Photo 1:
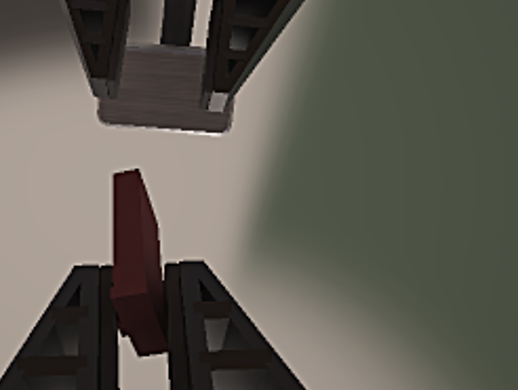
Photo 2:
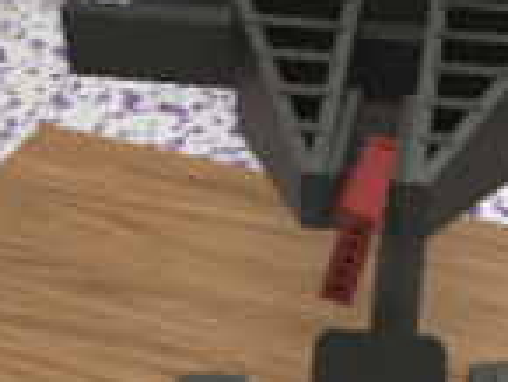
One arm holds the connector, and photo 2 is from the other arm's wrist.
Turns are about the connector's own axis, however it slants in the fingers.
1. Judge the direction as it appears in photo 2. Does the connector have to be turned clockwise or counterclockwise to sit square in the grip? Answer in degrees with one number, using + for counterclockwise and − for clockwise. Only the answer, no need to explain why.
12
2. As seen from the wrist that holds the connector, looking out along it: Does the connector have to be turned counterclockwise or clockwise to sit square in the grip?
clockwise
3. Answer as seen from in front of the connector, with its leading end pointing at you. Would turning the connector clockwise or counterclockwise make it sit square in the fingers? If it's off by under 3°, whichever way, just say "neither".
counterclockwise
